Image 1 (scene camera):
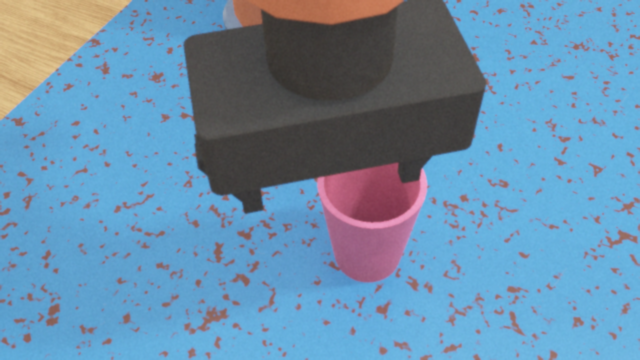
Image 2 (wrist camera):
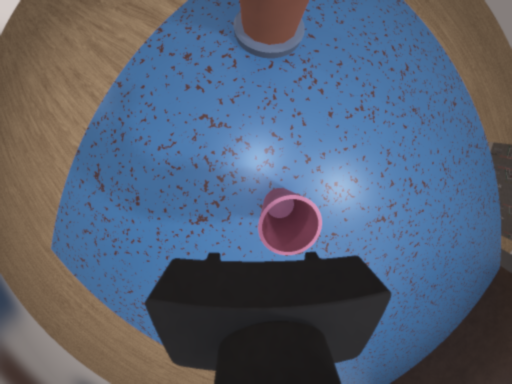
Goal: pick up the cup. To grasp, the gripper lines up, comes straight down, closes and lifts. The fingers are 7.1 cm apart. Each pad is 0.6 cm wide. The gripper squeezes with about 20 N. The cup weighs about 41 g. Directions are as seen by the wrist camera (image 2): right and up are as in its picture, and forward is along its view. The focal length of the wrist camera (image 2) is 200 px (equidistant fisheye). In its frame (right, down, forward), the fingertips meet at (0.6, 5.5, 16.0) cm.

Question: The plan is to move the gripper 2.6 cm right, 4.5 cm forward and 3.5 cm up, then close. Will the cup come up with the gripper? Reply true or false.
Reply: true
